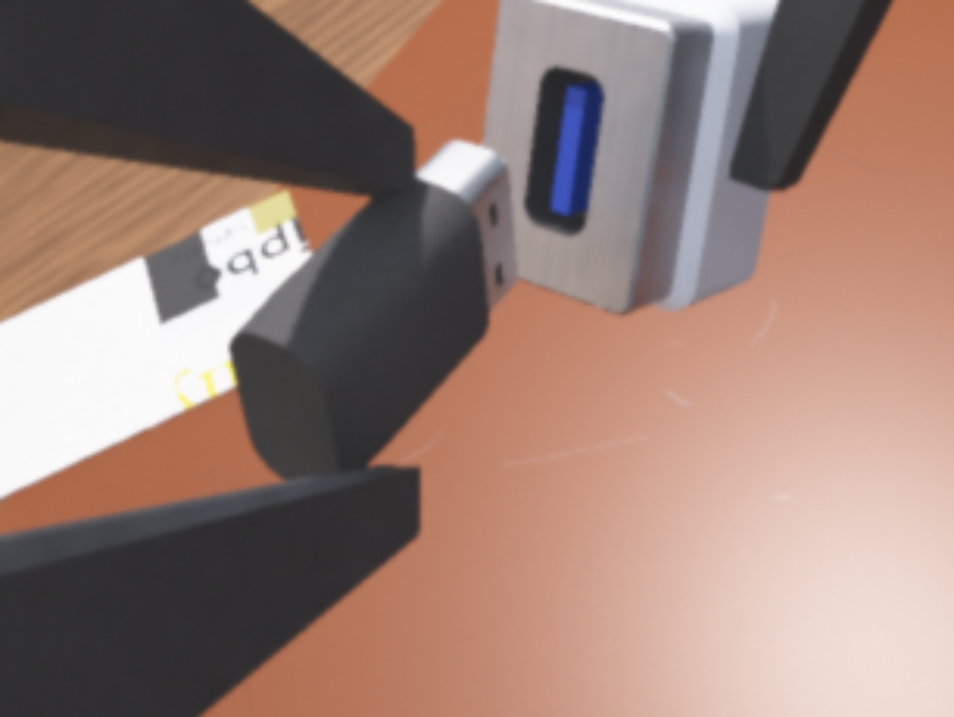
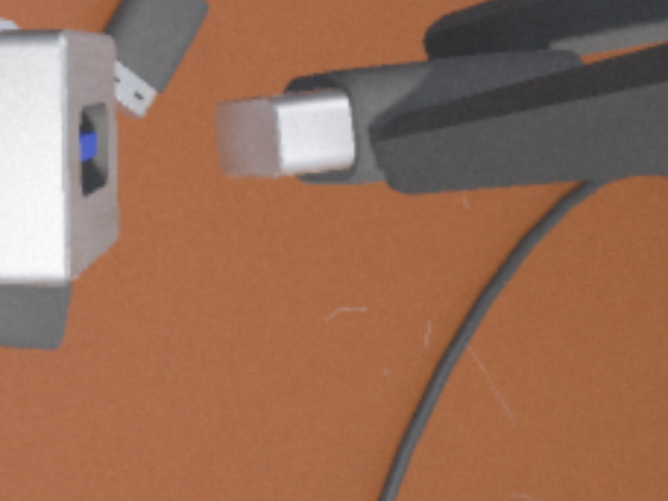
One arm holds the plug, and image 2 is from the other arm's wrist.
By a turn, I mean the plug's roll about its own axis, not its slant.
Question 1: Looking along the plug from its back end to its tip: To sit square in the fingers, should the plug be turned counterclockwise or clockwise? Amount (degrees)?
23.6° counterclockwise
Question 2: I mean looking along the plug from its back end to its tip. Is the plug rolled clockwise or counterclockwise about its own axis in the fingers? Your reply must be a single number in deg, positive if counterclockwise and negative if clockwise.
-23.6
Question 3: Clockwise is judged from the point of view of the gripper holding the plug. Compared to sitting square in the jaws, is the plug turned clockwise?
Yes
